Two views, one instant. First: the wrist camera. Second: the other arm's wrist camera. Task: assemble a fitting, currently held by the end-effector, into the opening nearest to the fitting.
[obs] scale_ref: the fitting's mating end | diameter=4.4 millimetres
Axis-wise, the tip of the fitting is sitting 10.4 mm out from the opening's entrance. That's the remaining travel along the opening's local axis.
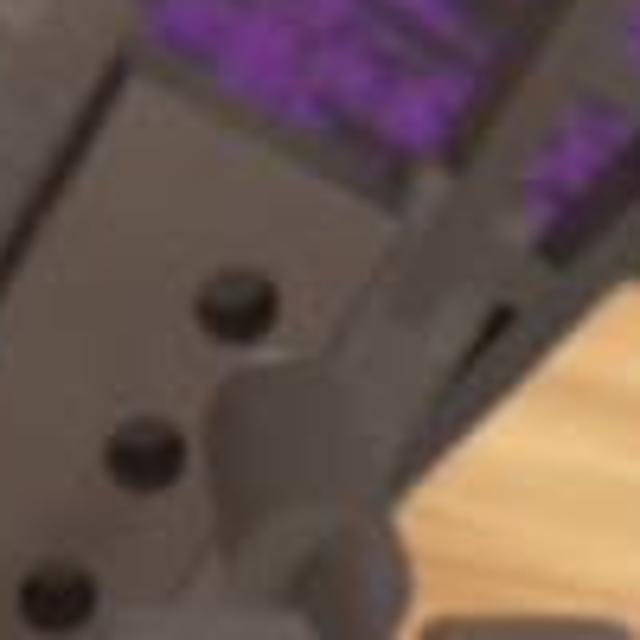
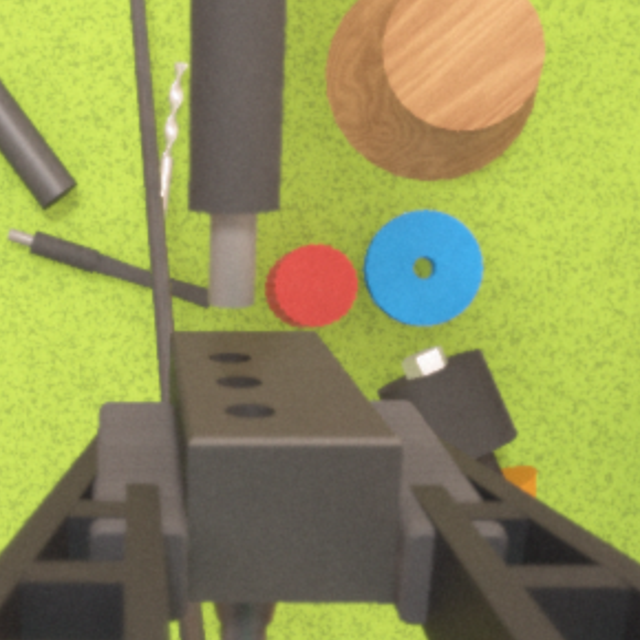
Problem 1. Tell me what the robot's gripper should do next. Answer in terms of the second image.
Shift the fitting 2 mm right and 1 mm toward the camera. Then slide it straight in.
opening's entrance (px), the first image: (237, 306)
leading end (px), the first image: (268, 387)
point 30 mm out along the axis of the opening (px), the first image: (276, 461)
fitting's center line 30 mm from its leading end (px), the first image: (316, 568)
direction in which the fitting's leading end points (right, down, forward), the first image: [0.06, -0.35, 0.94]
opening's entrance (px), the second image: (249, 411)
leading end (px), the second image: (231, 303)
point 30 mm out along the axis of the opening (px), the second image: (258, 91)
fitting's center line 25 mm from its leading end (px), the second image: (237, 29)
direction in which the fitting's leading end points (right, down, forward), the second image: [0.02, 0.96, 0.27]
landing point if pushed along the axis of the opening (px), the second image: (229, 407)
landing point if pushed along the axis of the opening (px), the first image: (255, 337)
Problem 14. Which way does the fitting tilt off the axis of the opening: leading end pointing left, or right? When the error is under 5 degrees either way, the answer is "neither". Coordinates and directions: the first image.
neither
